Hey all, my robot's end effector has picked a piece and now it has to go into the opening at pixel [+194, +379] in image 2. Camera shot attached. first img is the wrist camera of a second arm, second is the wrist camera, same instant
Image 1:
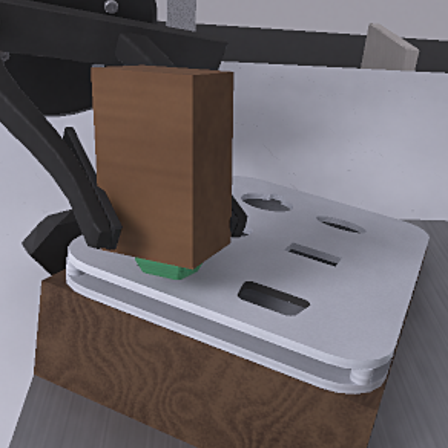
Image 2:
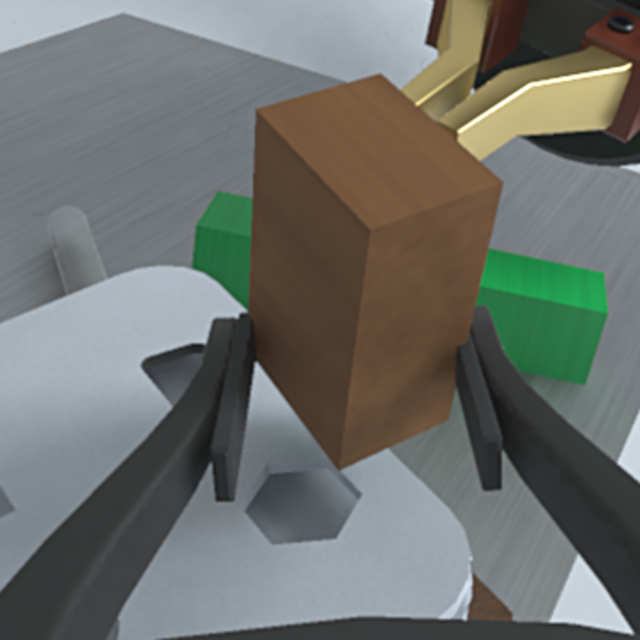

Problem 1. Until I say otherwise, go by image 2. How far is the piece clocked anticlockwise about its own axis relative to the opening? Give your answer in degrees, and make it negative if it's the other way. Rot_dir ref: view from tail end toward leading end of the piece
-2
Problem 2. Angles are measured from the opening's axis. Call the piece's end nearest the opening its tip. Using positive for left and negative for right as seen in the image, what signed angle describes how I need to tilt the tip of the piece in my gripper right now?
-6°
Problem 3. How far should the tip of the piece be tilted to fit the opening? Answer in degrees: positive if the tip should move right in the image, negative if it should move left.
+6°
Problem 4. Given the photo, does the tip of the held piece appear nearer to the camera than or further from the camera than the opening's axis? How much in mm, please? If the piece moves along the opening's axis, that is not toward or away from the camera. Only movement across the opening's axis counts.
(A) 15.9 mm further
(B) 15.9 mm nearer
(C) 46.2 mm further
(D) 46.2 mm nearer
B
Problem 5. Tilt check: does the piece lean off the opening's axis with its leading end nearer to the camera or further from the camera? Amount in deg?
6° further
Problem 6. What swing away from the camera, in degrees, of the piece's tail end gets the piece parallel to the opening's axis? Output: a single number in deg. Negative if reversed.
+6
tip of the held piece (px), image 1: (168, 270)
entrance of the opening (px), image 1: (271, 298)
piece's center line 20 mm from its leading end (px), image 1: (166, 193)
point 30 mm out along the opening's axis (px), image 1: (295, 190)
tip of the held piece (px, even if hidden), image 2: (341, 413)
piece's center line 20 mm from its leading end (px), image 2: (354, 318)
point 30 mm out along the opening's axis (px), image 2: (169, 225)
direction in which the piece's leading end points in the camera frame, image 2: [-0.07, 0.73, 0.68]
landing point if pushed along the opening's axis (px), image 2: (342, 433)
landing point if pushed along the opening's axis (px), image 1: (165, 285)
